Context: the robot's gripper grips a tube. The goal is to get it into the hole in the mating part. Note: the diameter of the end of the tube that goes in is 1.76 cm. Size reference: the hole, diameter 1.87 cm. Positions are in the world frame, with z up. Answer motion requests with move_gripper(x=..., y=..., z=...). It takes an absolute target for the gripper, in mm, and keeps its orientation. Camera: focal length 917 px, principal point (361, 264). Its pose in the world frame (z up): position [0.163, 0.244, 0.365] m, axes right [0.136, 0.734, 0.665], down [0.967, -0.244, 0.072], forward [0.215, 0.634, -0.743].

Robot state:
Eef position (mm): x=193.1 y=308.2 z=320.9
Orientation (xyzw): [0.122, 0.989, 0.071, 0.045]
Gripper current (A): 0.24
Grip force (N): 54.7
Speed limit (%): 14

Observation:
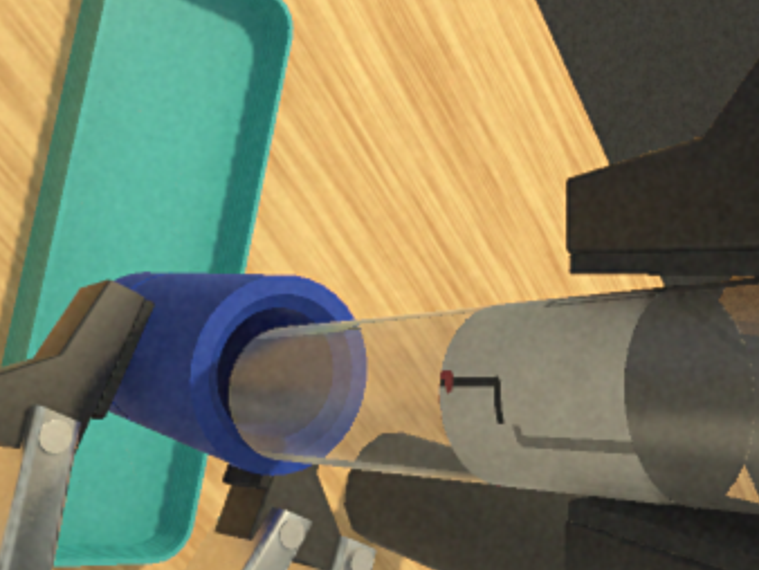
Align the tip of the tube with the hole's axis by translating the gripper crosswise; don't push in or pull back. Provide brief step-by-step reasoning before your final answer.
Now at x=193.1 y=308.2 z=320.9
Move by x=-1.2 y=3.0 z=0.3
x: 193.1 - 1.2 = 191.9
y: 308.2 + 3.0 = 311.2
z: 320.9 + 0.3 = 321.2
Final answer: move_gripper(x=191.9, y=311.2, z=321.2)
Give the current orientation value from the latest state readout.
[0.122, 0.989, 0.071, 0.045]
